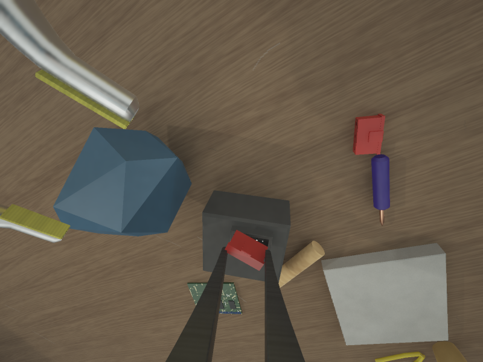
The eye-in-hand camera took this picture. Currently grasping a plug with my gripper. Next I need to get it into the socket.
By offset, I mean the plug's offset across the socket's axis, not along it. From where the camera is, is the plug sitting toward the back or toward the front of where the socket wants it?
front

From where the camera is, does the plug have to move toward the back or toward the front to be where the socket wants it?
back

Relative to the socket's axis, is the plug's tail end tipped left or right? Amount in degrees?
9° left

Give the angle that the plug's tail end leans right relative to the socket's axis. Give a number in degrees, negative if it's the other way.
-9

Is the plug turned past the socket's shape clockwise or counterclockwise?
clockwise

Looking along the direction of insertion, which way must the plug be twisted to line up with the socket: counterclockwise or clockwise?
counterclockwise

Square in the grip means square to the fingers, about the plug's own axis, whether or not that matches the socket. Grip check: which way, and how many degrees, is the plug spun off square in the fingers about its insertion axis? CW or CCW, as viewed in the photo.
CW 21°

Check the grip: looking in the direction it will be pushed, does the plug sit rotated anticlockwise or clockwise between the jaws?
It sits rotated clockwise between the jaws.

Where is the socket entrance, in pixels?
(250, 240)

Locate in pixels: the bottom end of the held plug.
(250, 241)

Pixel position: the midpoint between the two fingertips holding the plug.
(246, 250)

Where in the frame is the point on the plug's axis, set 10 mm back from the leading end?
(246, 251)

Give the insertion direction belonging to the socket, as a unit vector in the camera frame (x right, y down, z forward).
[0.15, -0.45, 0.88]

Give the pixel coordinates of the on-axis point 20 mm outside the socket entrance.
(246, 262)

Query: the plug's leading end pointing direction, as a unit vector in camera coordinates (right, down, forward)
[0.31, -0.44, 0.84]

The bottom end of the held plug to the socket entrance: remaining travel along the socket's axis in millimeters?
3.3 mm

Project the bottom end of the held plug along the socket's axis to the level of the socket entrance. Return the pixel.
(251, 237)

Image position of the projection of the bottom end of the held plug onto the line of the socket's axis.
(250, 244)
